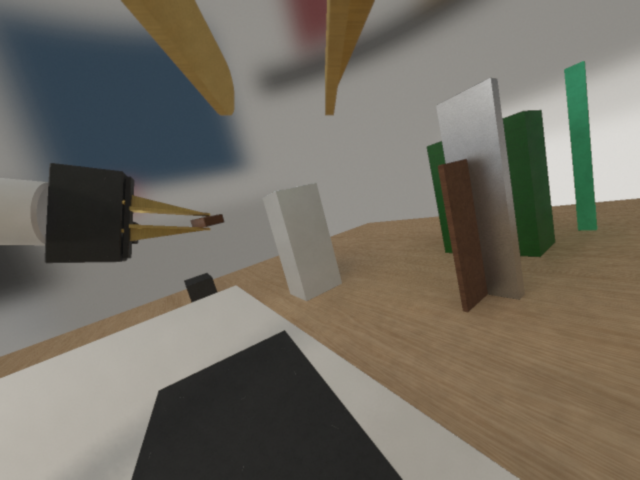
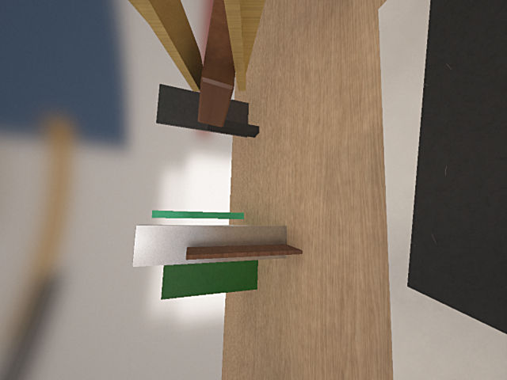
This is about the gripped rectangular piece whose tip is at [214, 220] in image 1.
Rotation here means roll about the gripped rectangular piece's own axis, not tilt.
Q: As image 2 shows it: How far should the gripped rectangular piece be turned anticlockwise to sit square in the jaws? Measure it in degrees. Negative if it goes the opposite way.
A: 19

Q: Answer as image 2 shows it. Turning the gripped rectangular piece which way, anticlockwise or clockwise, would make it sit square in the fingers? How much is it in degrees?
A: 19 degrees anticlockwise
